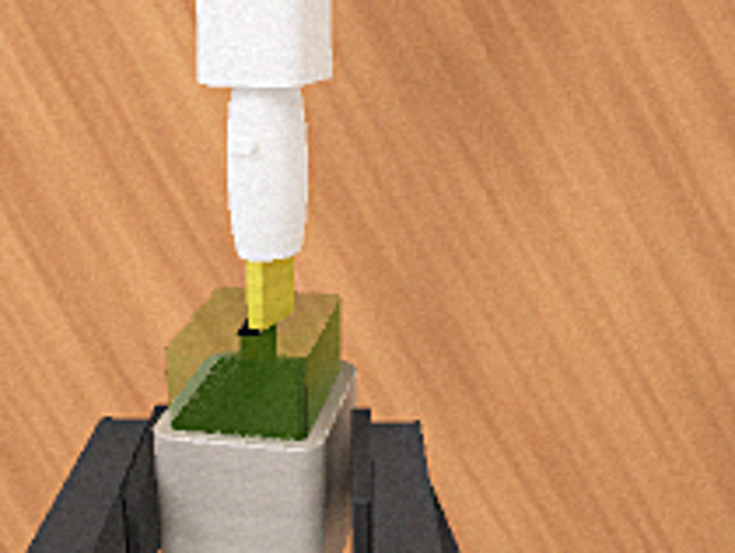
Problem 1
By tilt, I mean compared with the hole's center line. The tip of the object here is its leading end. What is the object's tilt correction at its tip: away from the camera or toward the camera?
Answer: The tip needs 3° away from the camera.
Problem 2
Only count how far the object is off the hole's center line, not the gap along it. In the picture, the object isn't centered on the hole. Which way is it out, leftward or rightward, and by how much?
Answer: Rightward, 1.3 mm
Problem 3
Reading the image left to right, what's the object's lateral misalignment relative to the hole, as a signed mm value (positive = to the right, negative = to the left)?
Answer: +1.3 mm
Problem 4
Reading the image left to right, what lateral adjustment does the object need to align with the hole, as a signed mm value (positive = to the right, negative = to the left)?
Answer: -1.3 mm
